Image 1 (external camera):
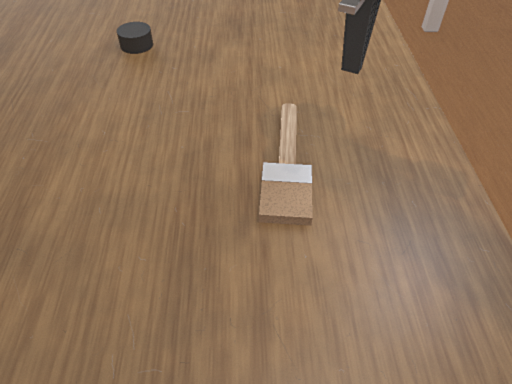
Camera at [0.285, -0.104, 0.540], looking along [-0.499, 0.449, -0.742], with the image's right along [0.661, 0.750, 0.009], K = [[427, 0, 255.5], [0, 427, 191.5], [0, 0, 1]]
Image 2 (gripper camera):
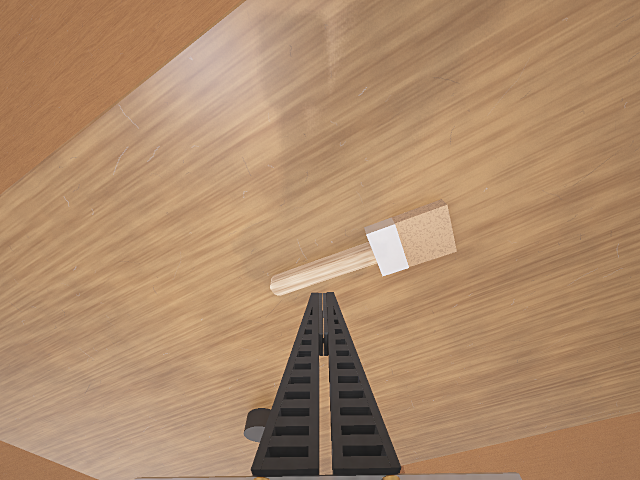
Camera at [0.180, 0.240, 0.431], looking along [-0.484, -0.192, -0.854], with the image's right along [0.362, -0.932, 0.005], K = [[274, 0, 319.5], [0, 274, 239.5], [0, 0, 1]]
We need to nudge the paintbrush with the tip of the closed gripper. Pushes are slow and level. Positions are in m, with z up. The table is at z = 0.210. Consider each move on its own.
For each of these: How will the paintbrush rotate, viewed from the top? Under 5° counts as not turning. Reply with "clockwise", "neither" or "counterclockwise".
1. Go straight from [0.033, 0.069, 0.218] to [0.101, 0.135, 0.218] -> counterclockwise
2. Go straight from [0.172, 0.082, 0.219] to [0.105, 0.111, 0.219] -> neither
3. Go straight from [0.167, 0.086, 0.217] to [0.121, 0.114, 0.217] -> neither
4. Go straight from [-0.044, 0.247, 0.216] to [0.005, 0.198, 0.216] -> neither
